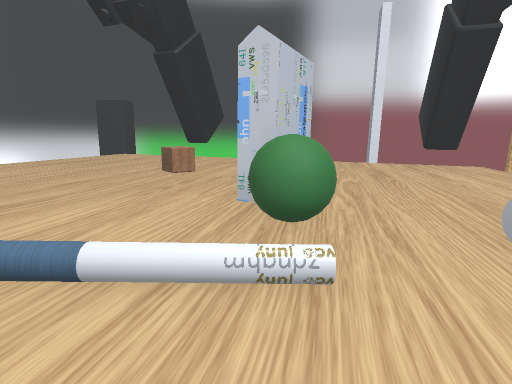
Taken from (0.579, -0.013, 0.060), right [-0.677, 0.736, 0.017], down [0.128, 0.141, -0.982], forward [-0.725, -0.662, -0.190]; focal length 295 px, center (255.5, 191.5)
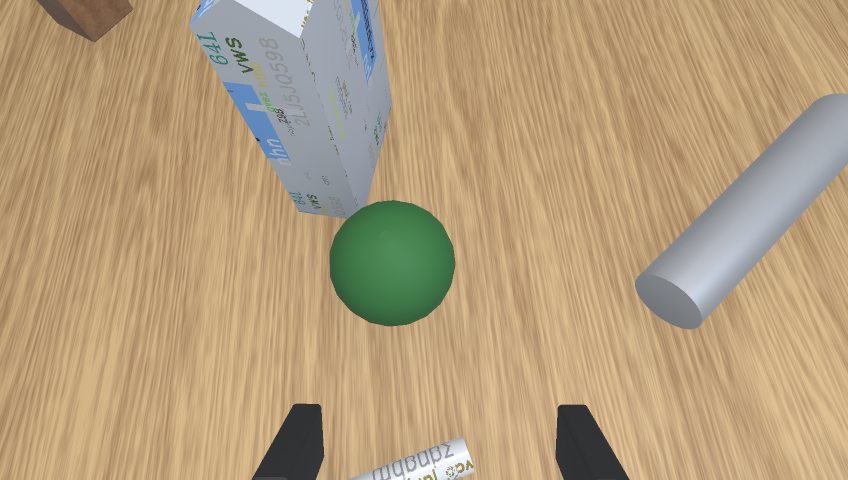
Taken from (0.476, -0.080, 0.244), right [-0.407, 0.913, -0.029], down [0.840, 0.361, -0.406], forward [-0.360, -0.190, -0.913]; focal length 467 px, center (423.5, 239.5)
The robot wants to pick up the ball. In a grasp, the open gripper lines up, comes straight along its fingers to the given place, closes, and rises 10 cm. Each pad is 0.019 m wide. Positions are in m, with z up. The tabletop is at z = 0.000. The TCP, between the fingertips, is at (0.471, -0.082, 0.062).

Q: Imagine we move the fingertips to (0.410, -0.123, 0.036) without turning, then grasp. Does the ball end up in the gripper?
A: Yes.
